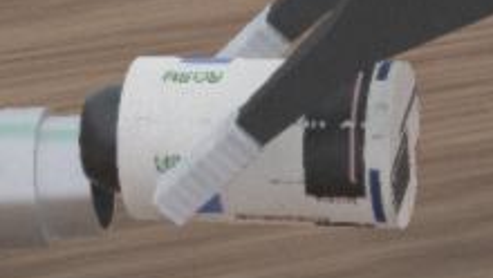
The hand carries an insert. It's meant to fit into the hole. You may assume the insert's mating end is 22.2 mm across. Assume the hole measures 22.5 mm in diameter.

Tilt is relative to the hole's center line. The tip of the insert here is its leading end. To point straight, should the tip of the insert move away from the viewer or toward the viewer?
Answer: toward
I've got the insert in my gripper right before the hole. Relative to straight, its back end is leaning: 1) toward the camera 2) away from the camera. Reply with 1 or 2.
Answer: 1
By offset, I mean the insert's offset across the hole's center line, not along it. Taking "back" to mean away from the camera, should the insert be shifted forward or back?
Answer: back
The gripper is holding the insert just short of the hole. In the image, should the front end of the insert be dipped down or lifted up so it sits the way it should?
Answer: down
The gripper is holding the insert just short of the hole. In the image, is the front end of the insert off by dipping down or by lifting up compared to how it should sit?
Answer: up
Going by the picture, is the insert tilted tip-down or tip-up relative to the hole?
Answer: tip-up
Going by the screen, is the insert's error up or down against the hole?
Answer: The error is up on the screen.
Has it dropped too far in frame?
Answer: No
